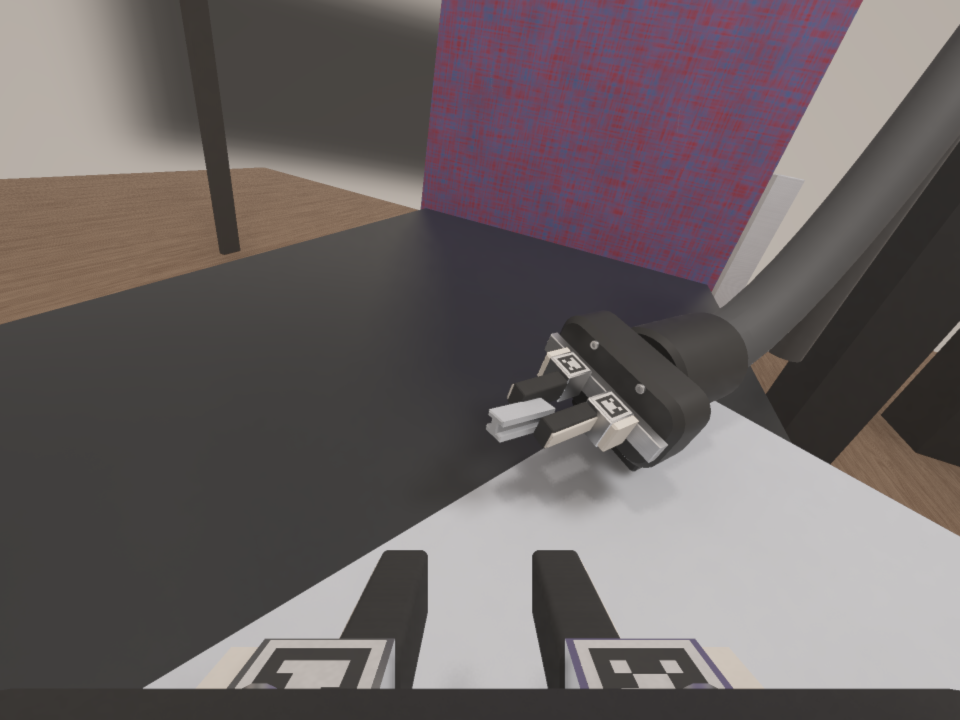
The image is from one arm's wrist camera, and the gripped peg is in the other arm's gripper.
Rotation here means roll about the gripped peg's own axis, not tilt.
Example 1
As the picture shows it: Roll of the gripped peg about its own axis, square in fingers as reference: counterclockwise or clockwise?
Counterclockwise
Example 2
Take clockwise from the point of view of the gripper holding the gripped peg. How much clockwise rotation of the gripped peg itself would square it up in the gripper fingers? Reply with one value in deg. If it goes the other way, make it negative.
-17
